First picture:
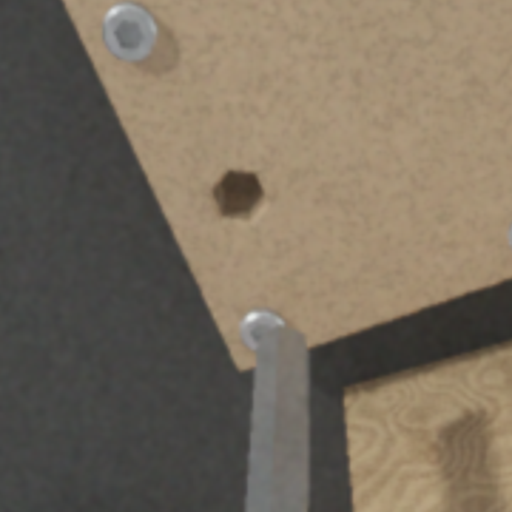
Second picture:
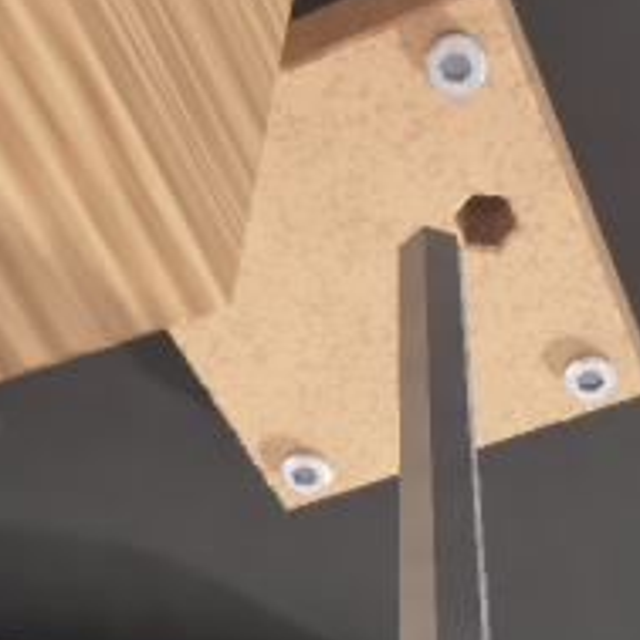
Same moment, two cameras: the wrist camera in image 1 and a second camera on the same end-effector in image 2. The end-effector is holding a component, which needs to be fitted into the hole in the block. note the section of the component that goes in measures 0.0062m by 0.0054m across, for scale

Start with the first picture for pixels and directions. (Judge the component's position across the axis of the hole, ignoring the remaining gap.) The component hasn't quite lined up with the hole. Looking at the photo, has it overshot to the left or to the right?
It has overshot to the right.

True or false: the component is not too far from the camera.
False

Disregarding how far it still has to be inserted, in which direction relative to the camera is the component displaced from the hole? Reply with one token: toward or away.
away

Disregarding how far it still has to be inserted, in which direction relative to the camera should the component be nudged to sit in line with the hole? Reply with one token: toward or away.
toward

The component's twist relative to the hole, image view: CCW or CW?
CW

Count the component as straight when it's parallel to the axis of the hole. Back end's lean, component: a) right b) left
b

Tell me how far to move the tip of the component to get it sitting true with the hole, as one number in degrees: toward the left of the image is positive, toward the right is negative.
1.8°
